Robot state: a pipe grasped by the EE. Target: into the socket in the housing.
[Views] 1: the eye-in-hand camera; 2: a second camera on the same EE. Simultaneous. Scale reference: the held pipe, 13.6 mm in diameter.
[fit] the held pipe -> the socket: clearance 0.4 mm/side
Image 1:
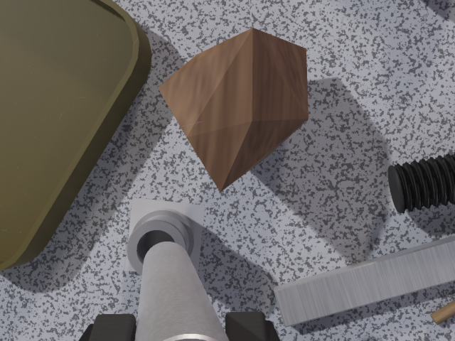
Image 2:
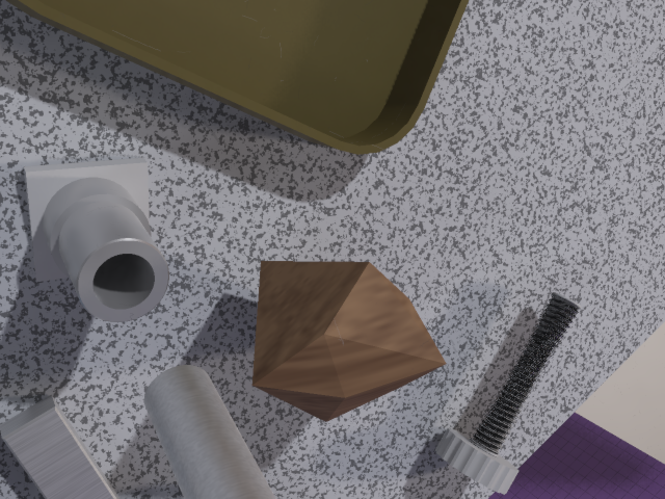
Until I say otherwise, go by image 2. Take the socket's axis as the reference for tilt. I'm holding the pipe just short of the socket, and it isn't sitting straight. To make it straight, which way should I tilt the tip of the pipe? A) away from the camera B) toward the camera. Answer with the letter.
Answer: A
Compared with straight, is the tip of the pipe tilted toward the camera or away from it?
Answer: The tip is tilted 6° toward the camera.
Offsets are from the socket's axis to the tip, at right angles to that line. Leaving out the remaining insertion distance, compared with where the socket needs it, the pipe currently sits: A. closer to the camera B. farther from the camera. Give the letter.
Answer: B
